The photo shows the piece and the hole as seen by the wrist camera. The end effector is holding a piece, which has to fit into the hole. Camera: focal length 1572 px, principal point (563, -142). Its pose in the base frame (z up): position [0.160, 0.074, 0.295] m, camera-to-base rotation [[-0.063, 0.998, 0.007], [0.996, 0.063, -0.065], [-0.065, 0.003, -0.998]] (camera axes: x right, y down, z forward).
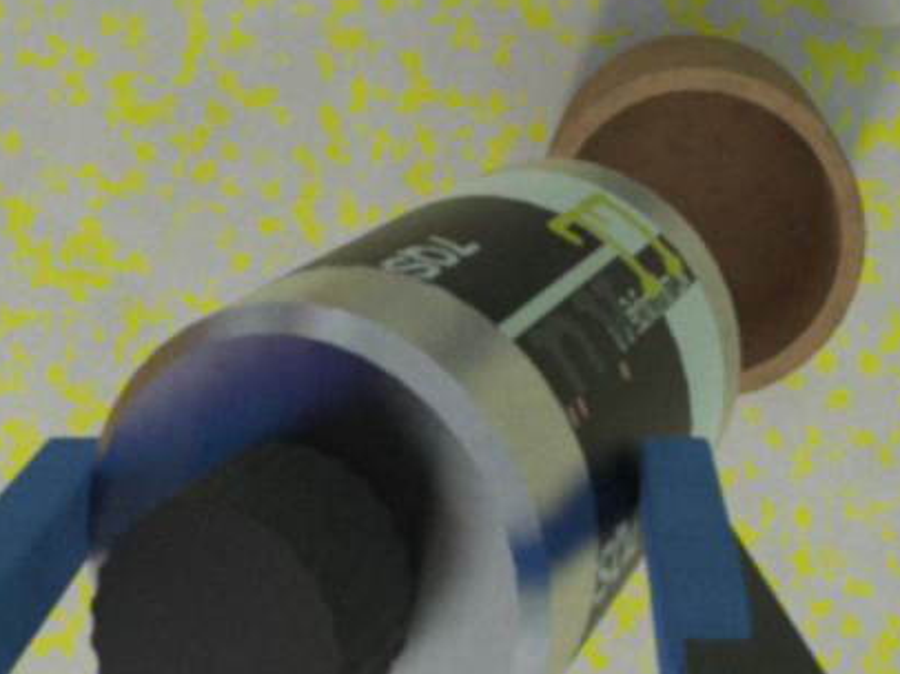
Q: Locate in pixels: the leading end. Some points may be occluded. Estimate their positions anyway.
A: (568, 335)

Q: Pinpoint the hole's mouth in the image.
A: (696, 233)

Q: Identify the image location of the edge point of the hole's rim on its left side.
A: (552, 231)

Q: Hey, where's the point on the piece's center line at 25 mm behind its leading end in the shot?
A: (487, 405)

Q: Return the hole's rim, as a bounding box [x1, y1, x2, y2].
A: [552, 89, 841, 377]

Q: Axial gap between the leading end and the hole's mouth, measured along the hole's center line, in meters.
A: Hard to tell from nearly end-on: roughly 0.0440 to 0.0710 m. A side view would settle it.

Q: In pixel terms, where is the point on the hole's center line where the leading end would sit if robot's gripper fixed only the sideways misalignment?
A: (706, 357)

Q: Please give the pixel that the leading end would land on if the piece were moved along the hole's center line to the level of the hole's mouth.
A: (591, 217)

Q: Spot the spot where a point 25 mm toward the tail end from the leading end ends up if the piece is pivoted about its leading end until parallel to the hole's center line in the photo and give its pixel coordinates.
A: (553, 407)

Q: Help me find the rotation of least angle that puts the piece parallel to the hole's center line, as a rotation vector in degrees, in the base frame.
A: [-16, -2, 0]

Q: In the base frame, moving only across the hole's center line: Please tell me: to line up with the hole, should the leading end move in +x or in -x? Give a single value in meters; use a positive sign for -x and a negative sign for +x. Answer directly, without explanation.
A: -0.0014

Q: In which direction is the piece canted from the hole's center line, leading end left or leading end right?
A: Right

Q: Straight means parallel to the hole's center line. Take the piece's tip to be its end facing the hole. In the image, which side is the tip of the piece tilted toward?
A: Right

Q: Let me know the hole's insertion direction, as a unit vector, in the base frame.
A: [0.00, 0.00, -1.00]

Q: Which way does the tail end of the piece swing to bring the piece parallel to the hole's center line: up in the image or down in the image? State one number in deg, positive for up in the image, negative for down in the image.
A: 0.6

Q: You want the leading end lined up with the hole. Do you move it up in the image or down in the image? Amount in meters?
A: 0.0024 m down

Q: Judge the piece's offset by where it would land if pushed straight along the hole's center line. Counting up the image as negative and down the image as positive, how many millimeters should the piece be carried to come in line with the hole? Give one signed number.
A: +2.4 mm

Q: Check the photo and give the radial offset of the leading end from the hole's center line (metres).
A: 0.0168
